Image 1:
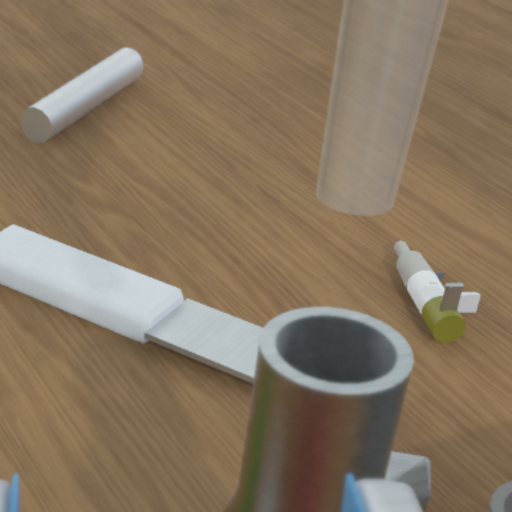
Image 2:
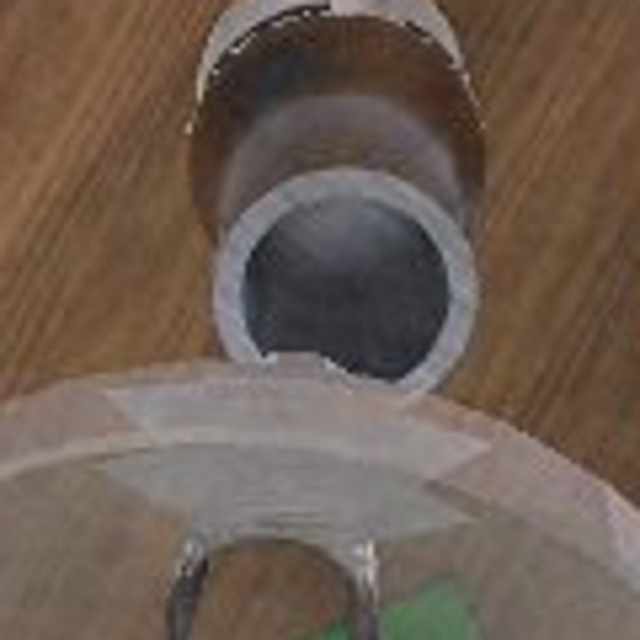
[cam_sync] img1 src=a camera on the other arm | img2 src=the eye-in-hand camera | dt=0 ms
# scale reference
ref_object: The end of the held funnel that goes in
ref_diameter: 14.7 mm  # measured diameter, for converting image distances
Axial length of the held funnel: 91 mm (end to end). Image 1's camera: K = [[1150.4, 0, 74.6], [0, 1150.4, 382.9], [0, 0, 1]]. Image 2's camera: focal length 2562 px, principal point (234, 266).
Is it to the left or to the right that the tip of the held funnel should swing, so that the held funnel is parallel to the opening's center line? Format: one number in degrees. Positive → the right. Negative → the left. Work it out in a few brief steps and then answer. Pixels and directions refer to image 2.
Tip at (295, 416)
30 mm back along its center line: (280, 552)
If it were straight, that would be at (295, 553)
The difference has a component of 15.3 px to the left
At about 13.62 px/mm, that's 15.3 / 13.62 = 1.1 mm
Its tail end leans asin(1.1 / 30) = 2° that way, so its tip points to the right
So: -2
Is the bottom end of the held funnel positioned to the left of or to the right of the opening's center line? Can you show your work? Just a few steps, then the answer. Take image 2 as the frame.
Tip at (295, 416), opening at (345, 295)
Gap along the axis ≈ 24.0 mm
Pushed straight in, it lands at (295, 331)
Its miss has a component of 51.3 px to the left
Scale that way ≈ 10.71 px/mm
Offset = 51.3 / 10.71 = 4.8 mm
So: Left
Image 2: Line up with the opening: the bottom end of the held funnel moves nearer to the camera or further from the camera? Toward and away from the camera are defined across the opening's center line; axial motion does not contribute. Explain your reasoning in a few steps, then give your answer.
Image 2: tip at (295, 416), opening at (345, 295)
Image 1: tip at (354, 198), opening at (335, 348)
Let g be the gap along the axis, d the offset away from image 2's camera, and s the offset to the right in image 2
s ≈ -4.8 mm
In image 2 it looks 9.9 mm out along the axis: 0.29 g + 0.96 d + 0.03 s = 9.9
In image 1 it looks 23.1 mm out along the axis: 0.83 g + 0.19 d - 0.52 s = 23.1
Solving: g = 24.1 mm, d = 3.2 mm
So: Nearer
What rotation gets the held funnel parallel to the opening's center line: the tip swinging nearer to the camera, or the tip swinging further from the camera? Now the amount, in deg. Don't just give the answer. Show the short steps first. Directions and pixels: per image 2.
If it were straight, the held funnel would be seen about 20° from end-on
It's seen about 19° from end-on
Its tail end leans 20 - 19 = 1° nearer to the camera, so its tip points further from the camera
So: Nearer, 1°
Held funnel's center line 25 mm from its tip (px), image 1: (387, 36)
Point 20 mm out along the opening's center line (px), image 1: (356, 239)
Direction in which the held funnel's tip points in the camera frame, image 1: [-0.05, 0.82, 0.57]
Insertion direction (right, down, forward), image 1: [-0.02, 0.80, 0.60]
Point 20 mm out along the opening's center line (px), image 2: (349, 363)
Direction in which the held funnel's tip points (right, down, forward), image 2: [0.06, -0.28, 0.96]
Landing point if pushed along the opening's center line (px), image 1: (330, 328)
